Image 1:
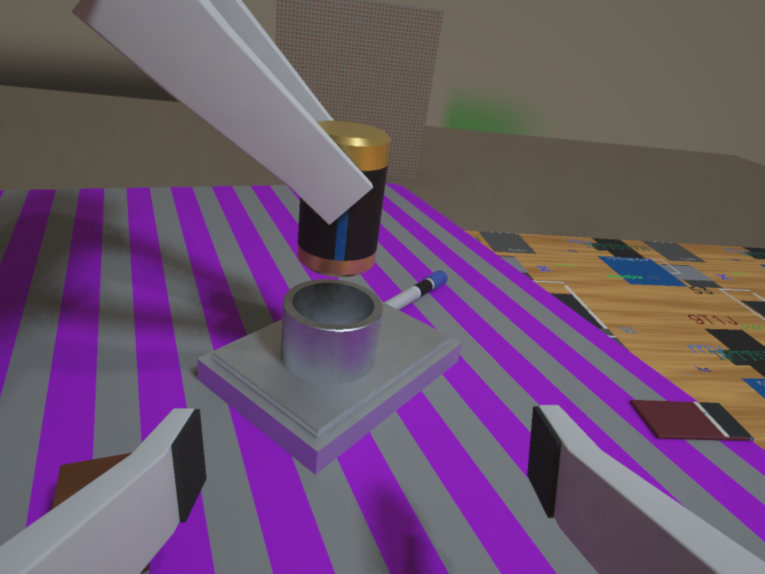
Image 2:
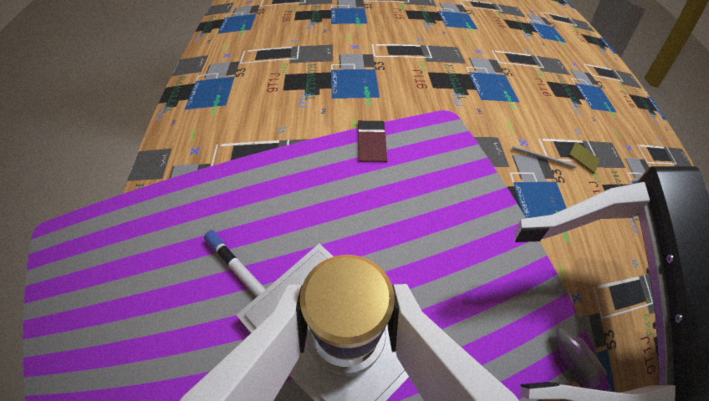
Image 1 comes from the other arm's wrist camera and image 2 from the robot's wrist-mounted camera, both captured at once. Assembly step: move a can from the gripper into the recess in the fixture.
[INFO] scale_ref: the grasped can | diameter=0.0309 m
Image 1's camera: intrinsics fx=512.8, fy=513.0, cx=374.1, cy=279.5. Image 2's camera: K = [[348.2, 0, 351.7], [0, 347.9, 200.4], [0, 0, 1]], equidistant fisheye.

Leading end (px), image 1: (336, 261)
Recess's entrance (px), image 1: (333, 302)
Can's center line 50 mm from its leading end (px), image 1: (347, 133)
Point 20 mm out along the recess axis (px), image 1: (337, 259)
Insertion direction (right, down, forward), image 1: [-0.12, 0.88, 0.46]
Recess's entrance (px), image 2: (345, 334)
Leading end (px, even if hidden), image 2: (348, 327)
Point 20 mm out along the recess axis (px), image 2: (345, 326)
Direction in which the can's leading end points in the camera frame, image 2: [0.00, 0.54, 0.84]
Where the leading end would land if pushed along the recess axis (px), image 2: (348, 335)
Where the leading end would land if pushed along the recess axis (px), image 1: (332, 304)
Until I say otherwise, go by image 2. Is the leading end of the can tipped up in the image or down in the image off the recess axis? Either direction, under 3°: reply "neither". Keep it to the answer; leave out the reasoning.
neither
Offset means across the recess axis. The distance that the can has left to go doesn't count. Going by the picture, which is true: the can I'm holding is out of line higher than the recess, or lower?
lower
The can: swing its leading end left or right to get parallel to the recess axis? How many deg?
Left, 0.3°
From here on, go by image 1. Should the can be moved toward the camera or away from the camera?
away from the camera
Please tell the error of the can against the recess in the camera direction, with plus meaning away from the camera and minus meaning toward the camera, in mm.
-1 mm
